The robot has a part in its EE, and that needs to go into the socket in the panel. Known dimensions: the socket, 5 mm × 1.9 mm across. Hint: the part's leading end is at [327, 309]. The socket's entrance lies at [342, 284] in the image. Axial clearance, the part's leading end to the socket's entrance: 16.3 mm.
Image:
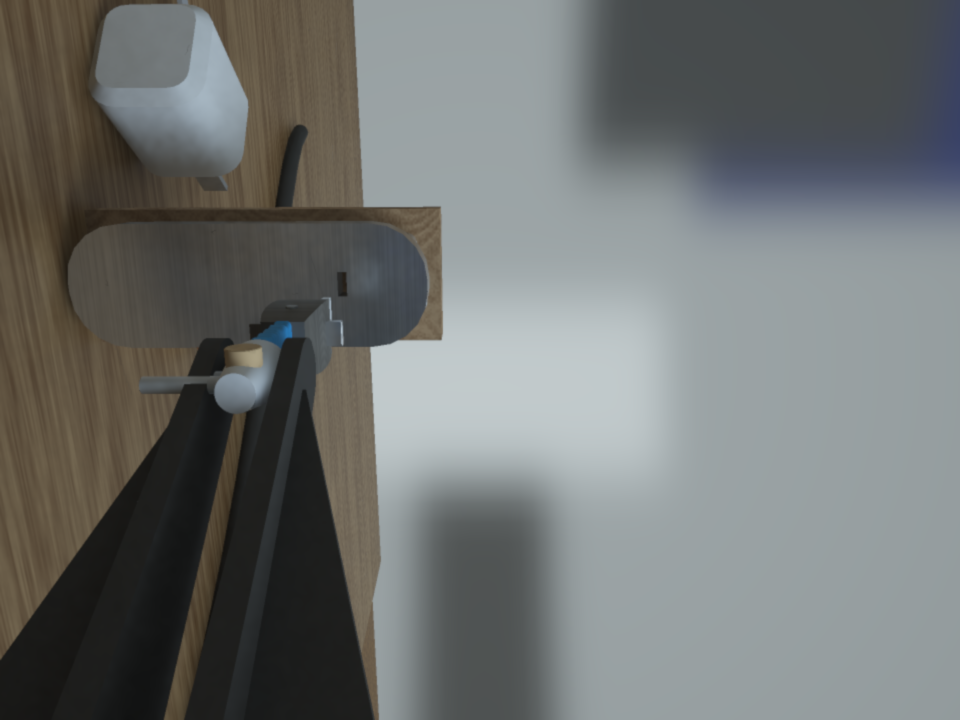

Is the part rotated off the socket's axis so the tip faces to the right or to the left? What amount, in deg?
left, 0.2 deg

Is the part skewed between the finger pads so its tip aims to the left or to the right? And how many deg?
left, 0.2 deg

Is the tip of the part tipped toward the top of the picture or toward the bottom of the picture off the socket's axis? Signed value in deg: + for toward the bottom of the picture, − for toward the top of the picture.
+0.9

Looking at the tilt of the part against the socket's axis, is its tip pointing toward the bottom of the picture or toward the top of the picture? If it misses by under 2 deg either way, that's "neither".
neither
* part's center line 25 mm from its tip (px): [296, 337]
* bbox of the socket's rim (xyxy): [336, 271, 347, 296]
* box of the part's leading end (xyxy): [323, 297, 331, 321]
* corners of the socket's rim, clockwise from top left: [336, 271], [346, 271], [347, 296], [338, 296]
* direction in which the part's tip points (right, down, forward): [-0.01, -0.23, 0.97]
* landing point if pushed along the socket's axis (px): [342, 294]
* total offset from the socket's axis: 0.0020 m
